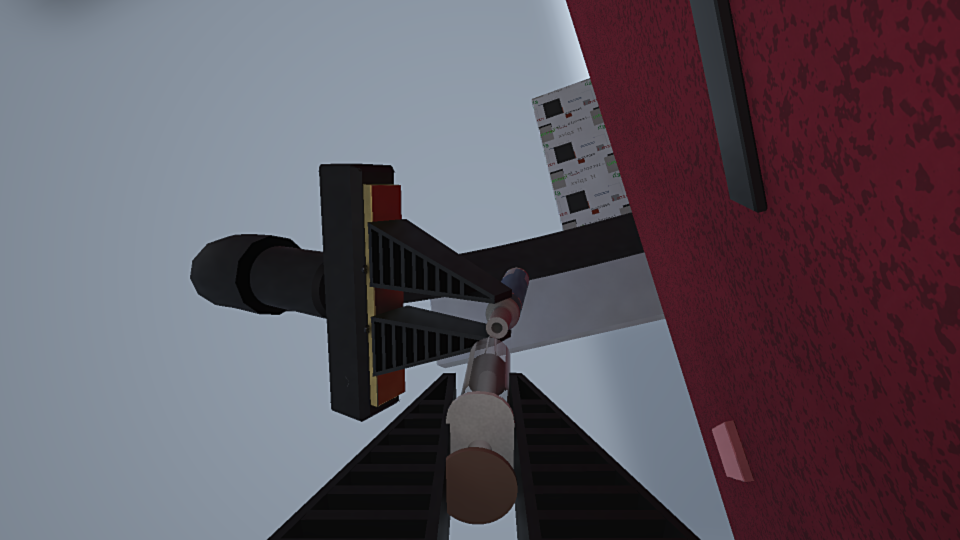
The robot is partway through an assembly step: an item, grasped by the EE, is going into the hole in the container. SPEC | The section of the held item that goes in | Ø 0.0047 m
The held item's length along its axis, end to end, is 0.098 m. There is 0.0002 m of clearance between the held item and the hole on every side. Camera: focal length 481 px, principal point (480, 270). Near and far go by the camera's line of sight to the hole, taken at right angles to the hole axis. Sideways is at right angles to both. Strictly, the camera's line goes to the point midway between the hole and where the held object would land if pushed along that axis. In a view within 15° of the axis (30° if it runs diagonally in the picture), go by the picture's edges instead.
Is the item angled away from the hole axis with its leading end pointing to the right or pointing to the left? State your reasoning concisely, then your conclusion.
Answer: Leading end at (491, 339)
50 mm back along its center line: (486, 393)
If it were straight, that would be at (471, 388)
The difference has a component of 15.0 px to the right
At about 3.07 px/mm, that's 15.0 / 3.07 = 4.9 mm
Its tail end leans asin(4.9 / 50) = 6° that way, so its leading end points to the left
So: left

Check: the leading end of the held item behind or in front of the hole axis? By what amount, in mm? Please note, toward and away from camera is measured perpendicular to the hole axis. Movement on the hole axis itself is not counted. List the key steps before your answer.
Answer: Leading end at (491, 339), hole at (496, 327)
Gap along the axis ≈ 11.1 mm
Pushed straight in, it lands at (495, 331)
Its miss has a component of 4.4 px away from the viewer
Scale that way ≈ 2.12 px/mm
Offset = 4.4 / 2.12 = 2.1 mm
So: behind, 2.1 mm

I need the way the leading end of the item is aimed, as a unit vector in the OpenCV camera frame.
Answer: [0.06, -0.21, 0.98]
